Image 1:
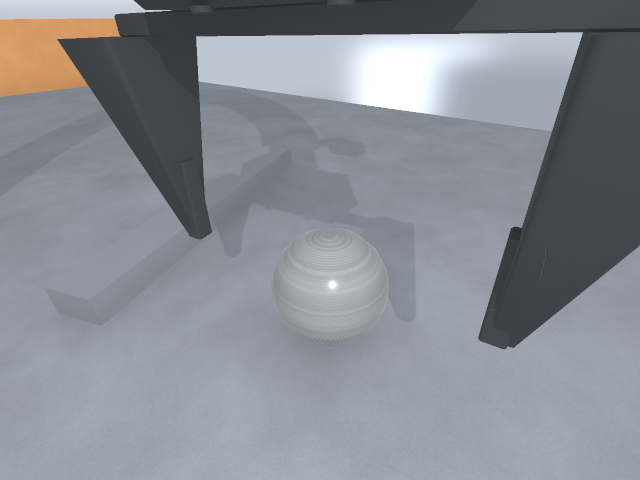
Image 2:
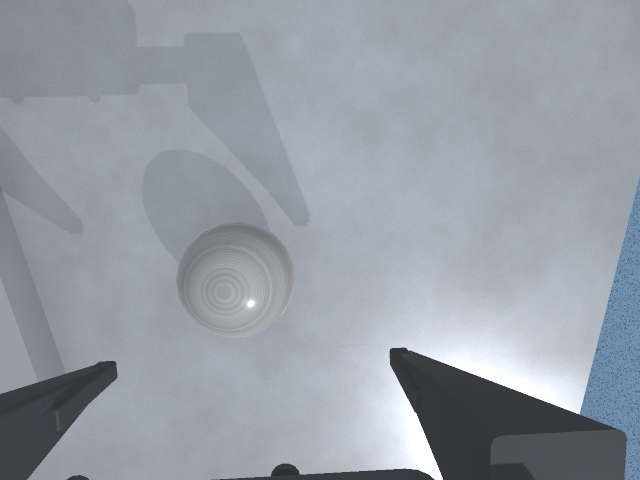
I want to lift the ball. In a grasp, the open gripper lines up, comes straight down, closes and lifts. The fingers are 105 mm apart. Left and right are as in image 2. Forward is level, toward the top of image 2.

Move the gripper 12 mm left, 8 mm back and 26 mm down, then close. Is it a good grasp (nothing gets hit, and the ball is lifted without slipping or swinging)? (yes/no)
no
